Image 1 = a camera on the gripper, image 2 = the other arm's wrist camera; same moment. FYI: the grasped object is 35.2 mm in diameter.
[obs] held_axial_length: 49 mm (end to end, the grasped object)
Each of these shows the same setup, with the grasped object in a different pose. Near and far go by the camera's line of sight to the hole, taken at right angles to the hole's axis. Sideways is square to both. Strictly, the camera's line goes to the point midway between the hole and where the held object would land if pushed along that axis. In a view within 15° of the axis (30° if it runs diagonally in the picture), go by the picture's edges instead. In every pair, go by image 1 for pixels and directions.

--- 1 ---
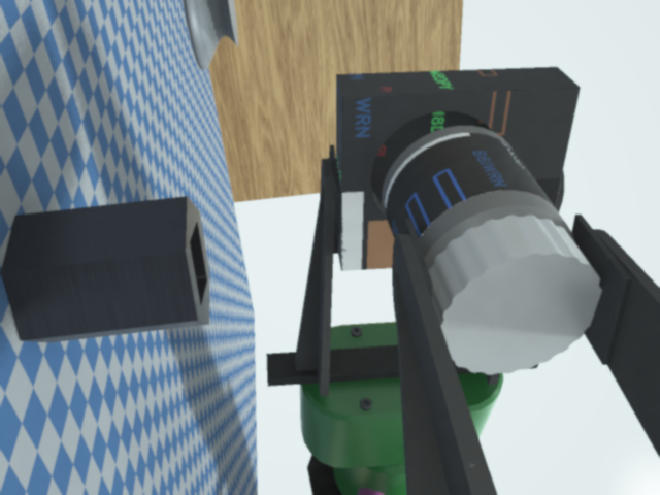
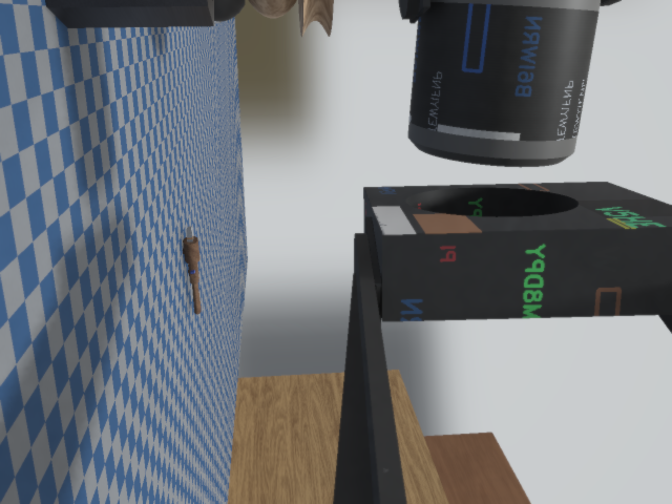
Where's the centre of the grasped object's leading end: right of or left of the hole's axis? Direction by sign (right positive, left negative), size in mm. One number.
1.3

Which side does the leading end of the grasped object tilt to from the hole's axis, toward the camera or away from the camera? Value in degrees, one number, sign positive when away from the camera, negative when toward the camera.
-7
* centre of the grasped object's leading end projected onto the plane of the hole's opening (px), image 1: (438, 165)

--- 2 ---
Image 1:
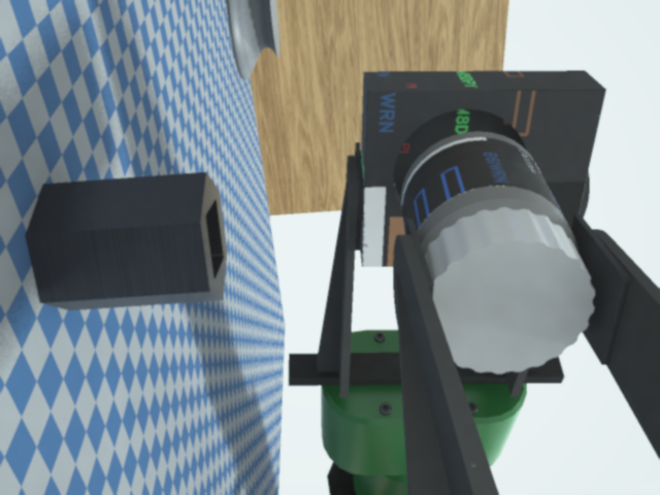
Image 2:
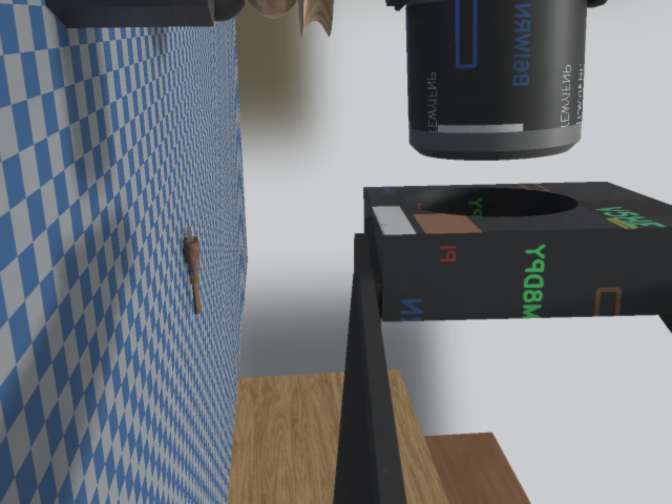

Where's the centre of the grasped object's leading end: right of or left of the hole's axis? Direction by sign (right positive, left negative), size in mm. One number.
0.2

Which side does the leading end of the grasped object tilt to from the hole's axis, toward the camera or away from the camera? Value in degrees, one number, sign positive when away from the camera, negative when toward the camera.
-1
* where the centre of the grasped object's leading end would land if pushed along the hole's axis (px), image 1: (461, 173)

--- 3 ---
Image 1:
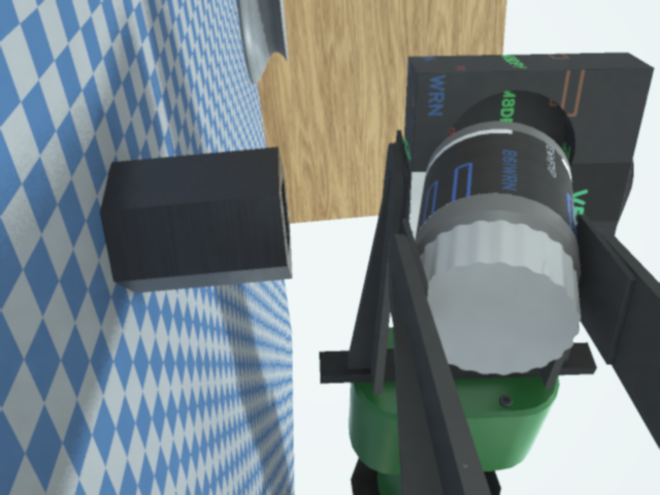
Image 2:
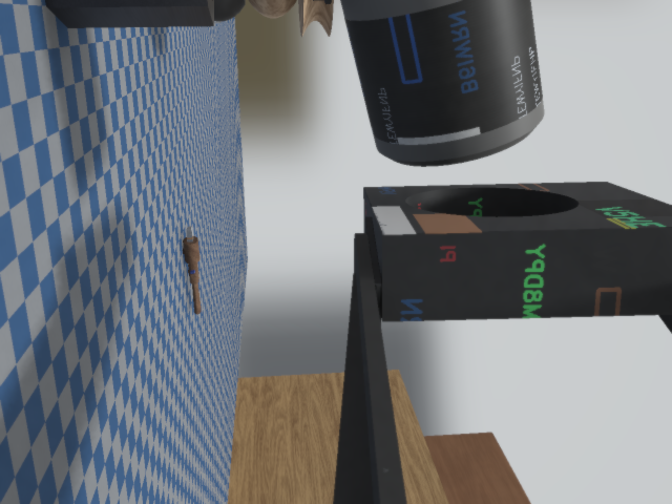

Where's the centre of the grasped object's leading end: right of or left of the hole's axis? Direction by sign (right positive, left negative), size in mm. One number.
-6.9

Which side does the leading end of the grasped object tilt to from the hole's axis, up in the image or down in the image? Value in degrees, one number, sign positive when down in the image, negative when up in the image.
-12
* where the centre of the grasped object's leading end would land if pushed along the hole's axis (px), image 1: (482, 155)

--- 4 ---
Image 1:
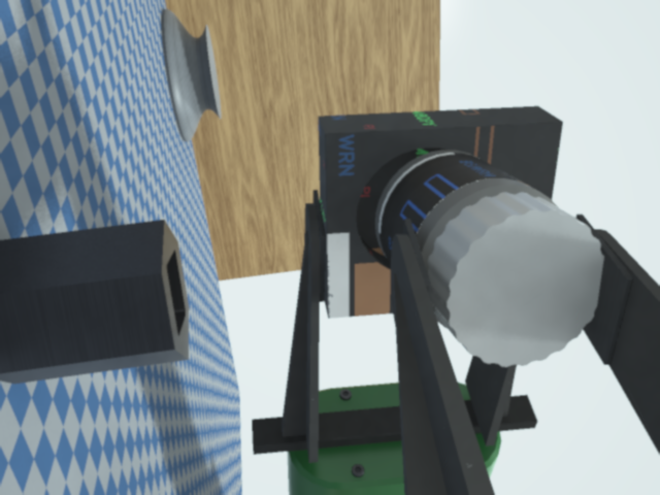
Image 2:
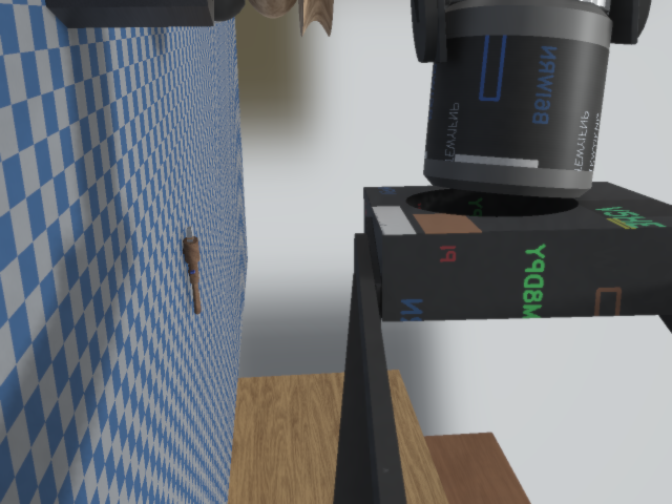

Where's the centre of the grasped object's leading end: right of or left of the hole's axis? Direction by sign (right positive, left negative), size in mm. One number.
3.1

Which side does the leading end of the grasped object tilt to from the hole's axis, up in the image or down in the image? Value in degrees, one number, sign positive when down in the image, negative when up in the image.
5
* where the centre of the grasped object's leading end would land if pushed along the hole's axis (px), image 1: (436, 211)

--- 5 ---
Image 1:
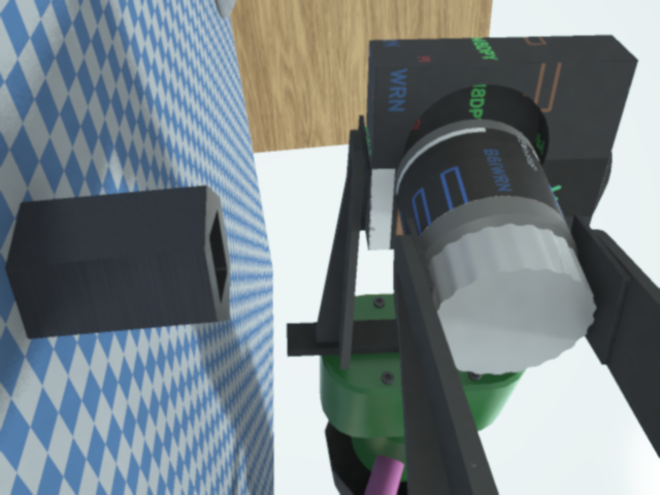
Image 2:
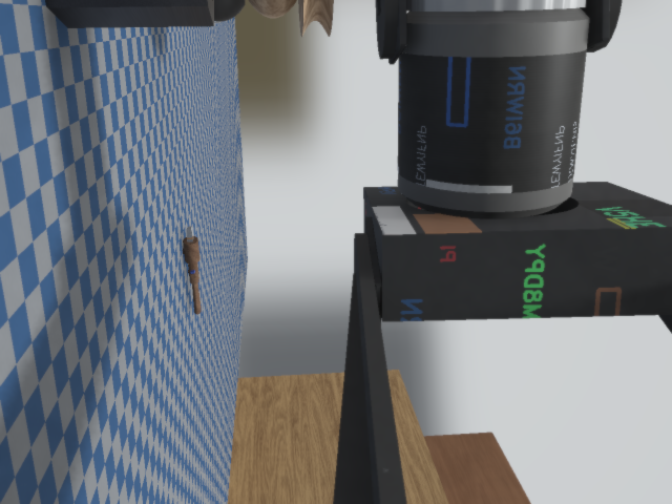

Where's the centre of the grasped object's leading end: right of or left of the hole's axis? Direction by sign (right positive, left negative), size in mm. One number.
-4.8

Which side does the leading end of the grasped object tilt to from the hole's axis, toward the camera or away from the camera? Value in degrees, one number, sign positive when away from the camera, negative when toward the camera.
-6
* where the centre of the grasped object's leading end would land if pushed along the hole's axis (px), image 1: (462, 170)
